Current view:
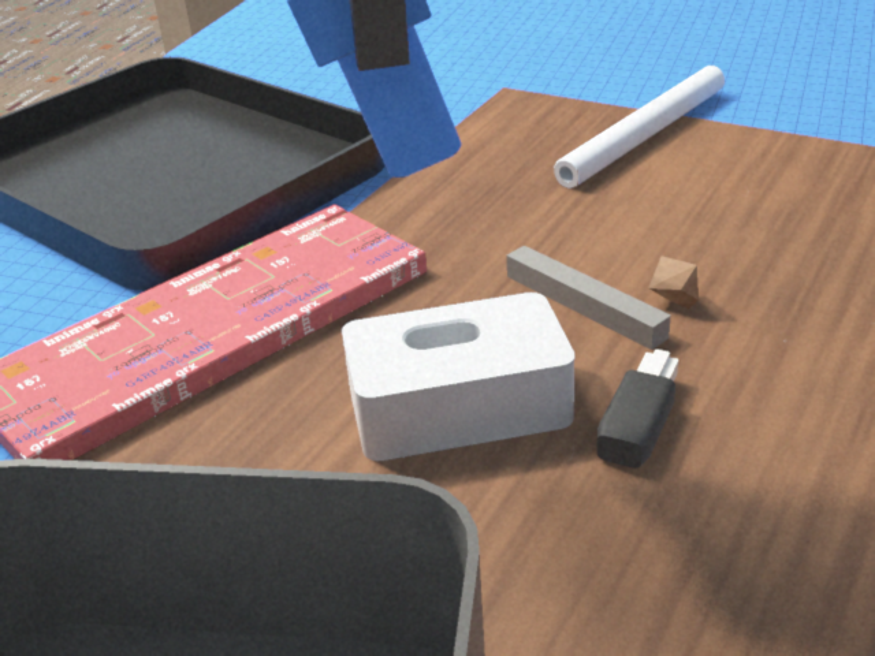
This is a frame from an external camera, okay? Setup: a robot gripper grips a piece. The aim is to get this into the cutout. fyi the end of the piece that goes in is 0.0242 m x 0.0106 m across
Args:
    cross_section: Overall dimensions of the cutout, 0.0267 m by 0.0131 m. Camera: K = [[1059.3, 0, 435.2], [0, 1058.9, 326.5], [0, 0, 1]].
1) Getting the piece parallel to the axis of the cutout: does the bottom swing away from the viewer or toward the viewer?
toward

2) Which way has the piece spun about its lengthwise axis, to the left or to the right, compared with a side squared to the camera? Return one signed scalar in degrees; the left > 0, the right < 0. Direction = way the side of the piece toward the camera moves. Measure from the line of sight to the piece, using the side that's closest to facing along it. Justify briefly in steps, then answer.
Across its bottom, its midline runs from (394, 175) to (458, 147)
Square to the camera, that would run from (394, 175) to (458, 147)
So it's rolled about 0°
=> 0
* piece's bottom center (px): (426, 161)
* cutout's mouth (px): (442, 333)
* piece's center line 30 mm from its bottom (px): (390, 77)
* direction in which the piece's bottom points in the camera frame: [0.35, 0.73, 0.58]
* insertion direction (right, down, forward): [0.06, 0.82, 0.57]
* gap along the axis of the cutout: 66.0 mm
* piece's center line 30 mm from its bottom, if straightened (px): (419, 68)
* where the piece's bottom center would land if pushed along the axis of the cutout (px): (439, 334)
